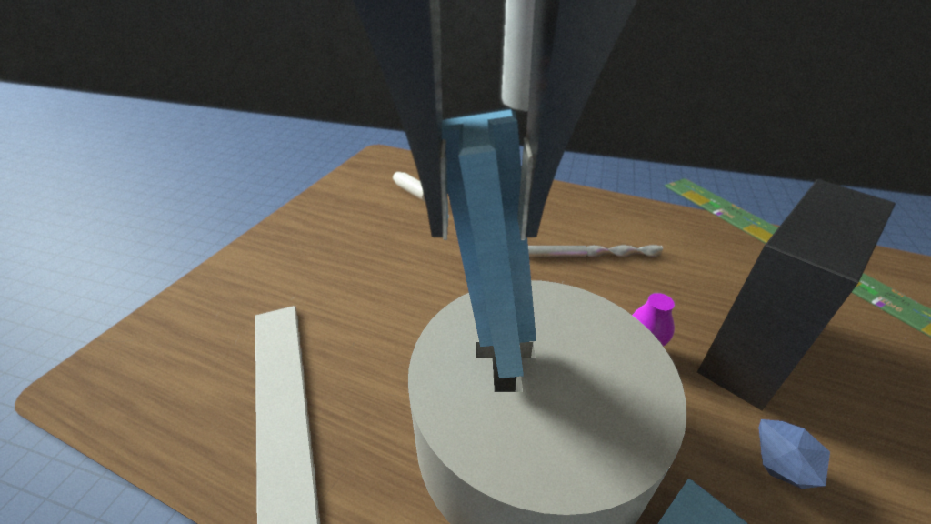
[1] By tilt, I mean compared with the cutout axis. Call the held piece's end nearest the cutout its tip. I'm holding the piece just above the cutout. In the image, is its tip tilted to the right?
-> Yes
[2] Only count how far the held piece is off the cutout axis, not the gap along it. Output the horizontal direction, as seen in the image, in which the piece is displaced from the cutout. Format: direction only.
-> right
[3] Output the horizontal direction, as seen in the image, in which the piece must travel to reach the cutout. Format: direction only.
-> left
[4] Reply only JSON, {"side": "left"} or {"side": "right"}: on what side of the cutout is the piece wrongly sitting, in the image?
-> {"side": "right"}
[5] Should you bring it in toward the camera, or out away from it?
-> In toward the camera
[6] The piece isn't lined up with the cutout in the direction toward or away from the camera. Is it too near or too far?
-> Too far
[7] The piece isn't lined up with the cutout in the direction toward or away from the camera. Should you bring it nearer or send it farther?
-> Nearer
